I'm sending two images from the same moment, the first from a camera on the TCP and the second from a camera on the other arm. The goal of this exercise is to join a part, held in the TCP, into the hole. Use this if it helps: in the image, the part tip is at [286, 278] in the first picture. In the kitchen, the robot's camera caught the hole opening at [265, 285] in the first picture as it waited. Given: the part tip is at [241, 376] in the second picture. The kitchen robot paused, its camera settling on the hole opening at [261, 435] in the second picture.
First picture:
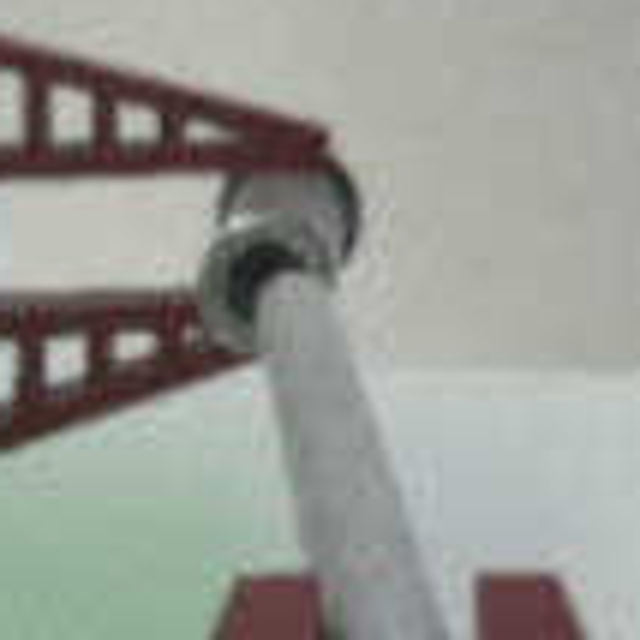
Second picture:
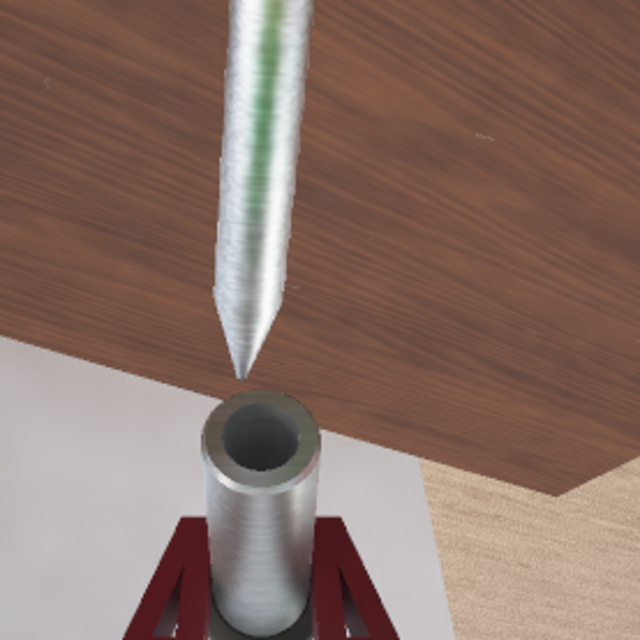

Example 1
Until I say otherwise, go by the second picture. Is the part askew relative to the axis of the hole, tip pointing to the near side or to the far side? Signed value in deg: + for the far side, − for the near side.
-8.3
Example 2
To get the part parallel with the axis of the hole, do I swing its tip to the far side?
Yes
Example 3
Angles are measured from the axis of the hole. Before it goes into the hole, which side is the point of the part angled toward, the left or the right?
It's angled toward the left.
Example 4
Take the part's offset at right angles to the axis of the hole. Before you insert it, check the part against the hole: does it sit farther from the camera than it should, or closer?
Farther
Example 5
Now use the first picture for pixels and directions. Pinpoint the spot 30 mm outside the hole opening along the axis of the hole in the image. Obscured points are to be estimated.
[221, 415]
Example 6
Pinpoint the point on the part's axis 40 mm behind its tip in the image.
[359, 551]
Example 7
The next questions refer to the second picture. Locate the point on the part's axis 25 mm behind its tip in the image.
[267, 61]
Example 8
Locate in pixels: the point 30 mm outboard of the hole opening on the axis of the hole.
[261, 93]
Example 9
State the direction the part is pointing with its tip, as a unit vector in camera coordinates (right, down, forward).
[-0.08, 0.90, 0.43]
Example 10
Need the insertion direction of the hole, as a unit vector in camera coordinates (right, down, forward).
[0.00, 0.83, 0.55]
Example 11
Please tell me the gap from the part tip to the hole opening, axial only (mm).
5.0 mm
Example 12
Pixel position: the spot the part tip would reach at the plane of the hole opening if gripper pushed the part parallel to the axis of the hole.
[242, 416]
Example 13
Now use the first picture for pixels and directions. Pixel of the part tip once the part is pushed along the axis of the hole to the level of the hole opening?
[290, 263]
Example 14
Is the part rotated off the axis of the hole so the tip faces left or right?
Left
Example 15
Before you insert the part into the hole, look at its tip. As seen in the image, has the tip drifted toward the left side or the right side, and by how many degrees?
The left side, 8.4 degrees
